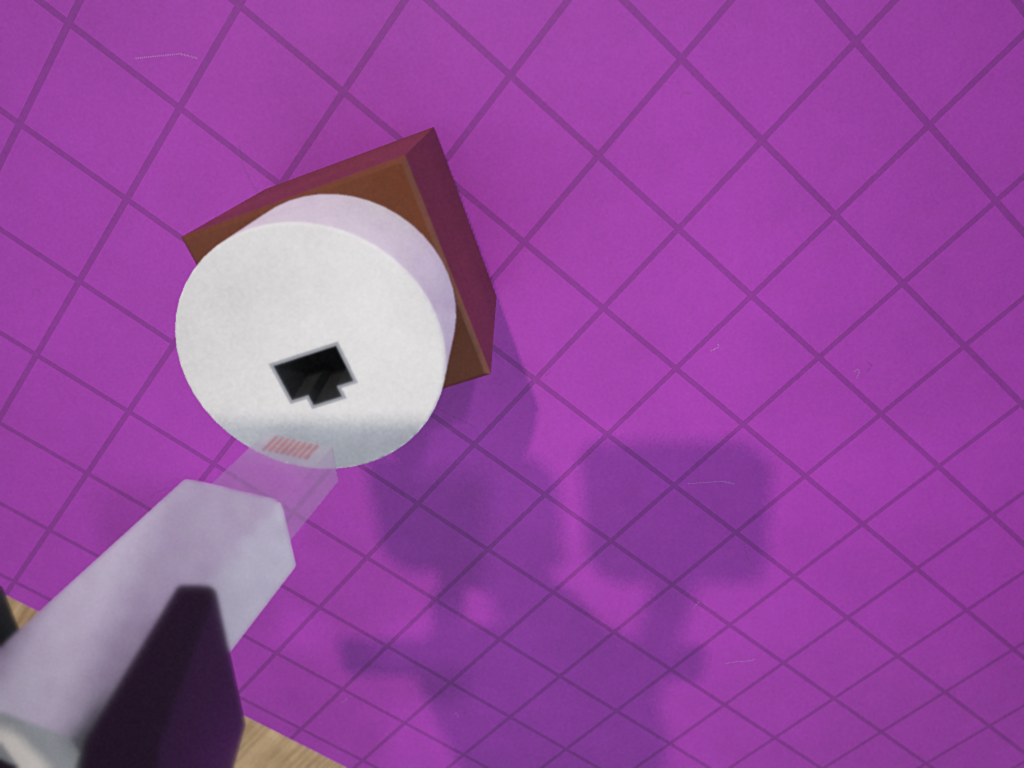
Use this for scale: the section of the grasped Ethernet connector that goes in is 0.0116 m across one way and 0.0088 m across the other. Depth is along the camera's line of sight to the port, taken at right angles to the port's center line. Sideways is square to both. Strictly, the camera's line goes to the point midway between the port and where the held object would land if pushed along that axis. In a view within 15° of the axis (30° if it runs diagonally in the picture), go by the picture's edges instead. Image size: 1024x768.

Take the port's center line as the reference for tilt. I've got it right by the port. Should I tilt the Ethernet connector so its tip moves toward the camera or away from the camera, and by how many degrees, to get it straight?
Tip away from the camera, 15°
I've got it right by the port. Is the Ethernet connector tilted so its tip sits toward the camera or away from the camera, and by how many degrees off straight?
Tip toward the camera, 15°
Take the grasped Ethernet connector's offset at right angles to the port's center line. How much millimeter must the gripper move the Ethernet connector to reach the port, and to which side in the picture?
5.0 mm to the left
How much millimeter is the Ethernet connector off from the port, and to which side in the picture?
5.0 mm to the right
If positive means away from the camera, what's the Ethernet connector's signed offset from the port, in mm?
+1.6 mm
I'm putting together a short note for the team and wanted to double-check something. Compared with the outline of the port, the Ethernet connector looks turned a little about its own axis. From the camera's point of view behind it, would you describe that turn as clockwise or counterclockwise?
Clockwise
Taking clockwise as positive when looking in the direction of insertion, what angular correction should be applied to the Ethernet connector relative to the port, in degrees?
-20°
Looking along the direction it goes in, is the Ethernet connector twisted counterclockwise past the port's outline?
No.
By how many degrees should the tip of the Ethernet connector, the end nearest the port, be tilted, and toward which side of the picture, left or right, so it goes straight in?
11° to the left
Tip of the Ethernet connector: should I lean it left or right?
Left.
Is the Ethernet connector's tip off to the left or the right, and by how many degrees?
The right, 11°
